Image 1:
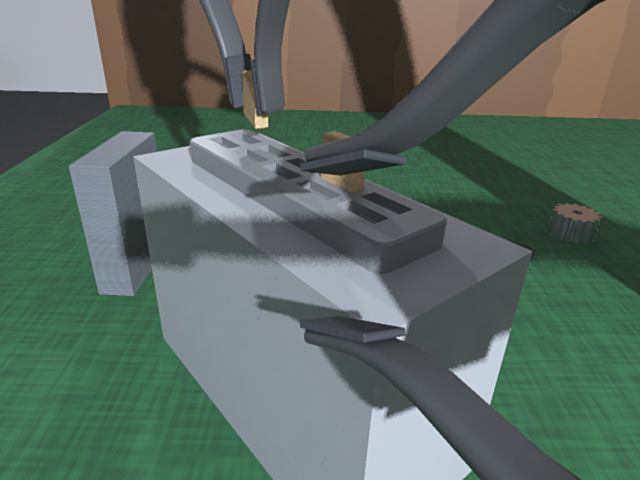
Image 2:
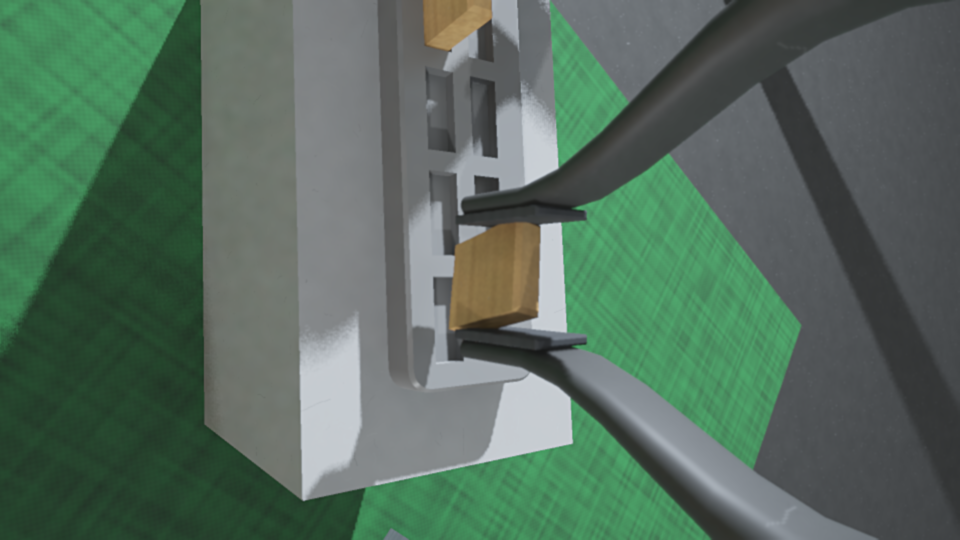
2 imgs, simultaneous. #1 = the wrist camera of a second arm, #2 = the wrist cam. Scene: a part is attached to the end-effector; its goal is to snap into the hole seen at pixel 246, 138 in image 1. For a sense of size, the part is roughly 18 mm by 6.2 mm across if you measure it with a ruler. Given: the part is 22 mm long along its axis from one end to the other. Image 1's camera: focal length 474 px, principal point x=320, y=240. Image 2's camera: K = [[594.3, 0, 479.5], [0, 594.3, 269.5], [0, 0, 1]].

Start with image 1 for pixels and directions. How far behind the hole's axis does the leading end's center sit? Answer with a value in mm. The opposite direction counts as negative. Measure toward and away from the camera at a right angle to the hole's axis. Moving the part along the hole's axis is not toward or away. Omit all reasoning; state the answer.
-4.0

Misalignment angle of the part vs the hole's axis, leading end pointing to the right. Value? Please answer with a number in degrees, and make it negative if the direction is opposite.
-1

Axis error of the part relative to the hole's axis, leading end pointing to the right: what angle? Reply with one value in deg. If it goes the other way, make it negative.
-1

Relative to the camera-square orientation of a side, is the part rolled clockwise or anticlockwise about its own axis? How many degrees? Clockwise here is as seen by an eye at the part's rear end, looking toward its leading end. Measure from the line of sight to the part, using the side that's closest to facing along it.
anticlockwise, 18°

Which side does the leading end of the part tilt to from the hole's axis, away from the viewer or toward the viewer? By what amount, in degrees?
away, 10°

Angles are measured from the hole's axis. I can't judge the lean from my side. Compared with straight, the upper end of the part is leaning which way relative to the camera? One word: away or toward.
toward

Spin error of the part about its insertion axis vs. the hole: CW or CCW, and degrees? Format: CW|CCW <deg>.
CW 14

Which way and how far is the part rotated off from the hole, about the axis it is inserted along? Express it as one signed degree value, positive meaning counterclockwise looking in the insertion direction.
-14°

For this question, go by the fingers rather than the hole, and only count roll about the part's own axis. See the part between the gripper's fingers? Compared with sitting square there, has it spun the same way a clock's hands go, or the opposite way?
It has spun the same way as a clock's hands, by 14°.

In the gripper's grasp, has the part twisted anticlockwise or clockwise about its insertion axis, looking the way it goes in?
Clockwise
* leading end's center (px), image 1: x=255, y=121
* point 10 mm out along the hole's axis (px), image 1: x=245, y=117
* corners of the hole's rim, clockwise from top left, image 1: x=229, y=134, x=242, y=132, x=263, y=141, x=250, y=144
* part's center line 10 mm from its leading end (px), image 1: x=255, y=101
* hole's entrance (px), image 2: x=448, y=319
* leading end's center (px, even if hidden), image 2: x=461, y=290
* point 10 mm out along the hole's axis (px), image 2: x=473, y=318
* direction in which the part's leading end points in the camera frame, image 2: [-0.60, 0.24, 0.77]
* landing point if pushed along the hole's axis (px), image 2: x=439, y=292
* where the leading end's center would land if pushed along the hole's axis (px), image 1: x=256, y=140

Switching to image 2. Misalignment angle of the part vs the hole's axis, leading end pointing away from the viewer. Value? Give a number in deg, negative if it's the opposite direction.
-4

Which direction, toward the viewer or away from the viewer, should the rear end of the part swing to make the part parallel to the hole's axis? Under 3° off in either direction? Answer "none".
toward
